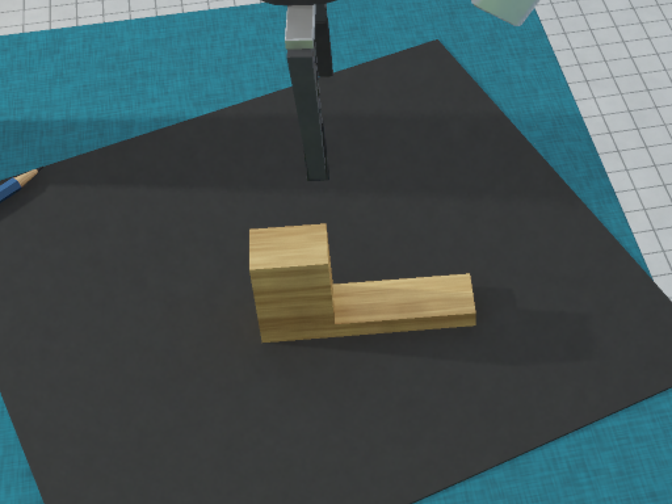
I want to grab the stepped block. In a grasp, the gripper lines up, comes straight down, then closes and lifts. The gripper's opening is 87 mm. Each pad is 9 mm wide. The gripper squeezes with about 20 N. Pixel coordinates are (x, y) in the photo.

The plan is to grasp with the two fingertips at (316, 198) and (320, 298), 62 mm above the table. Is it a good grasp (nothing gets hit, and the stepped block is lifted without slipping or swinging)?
Yes.
